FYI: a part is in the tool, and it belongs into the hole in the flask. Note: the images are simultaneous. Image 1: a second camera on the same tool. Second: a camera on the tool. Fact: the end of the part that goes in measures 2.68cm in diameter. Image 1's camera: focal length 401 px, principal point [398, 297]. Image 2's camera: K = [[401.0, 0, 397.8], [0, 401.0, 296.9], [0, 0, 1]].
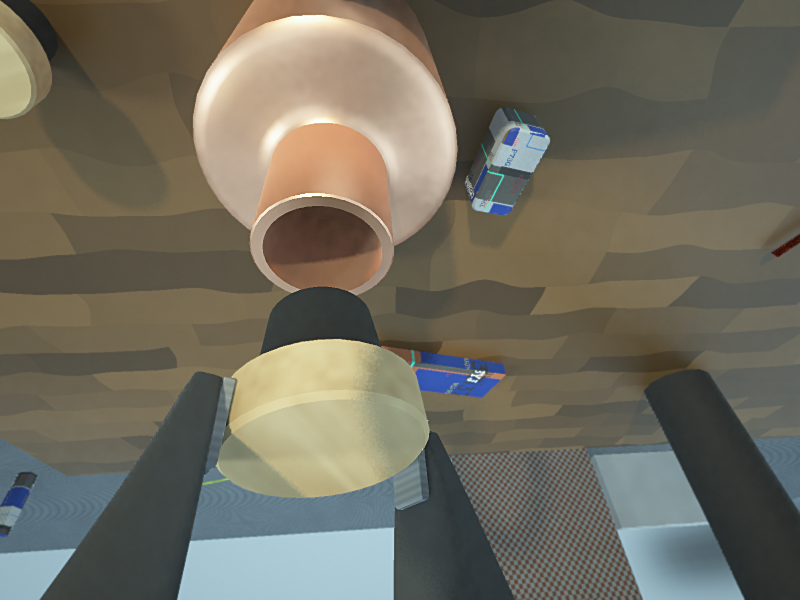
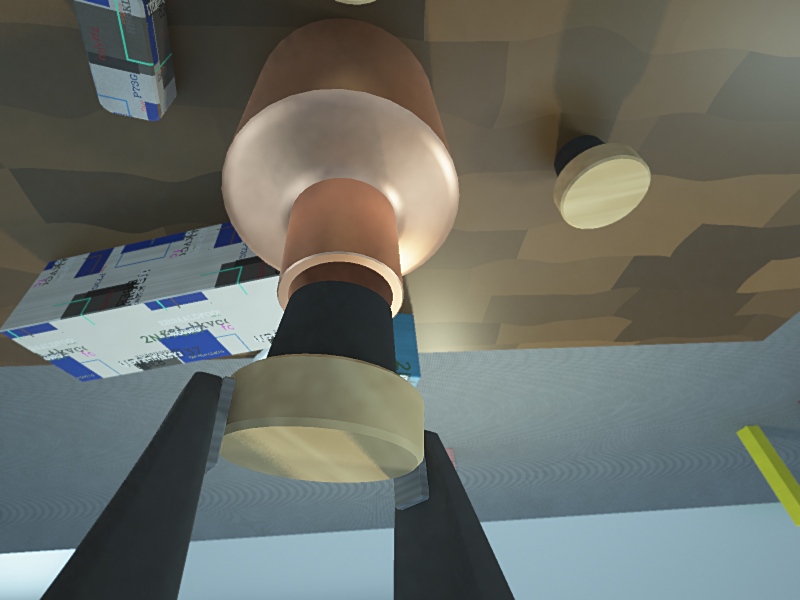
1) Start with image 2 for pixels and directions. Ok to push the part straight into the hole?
Not yet. Swing the part's rear end 5° right and 5° to the near side, pivoting on its leading end. Move the part 10.0 mm to the far side. Then slide it straight in.
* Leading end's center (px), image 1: [321, 324]
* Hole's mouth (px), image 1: [323, 254]
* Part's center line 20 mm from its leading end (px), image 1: [324, 398]
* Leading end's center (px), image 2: [340, 313]
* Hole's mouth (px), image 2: [341, 299]
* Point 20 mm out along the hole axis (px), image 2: [339, 363]
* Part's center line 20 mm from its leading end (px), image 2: [328, 397]
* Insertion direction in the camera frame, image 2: [-0.07, -0.75, 0.66]
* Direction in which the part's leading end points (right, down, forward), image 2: [0.04, -0.80, 0.60]
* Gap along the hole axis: 13.0 mm
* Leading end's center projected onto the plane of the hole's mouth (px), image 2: [342, 272]
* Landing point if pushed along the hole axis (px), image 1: [324, 283]
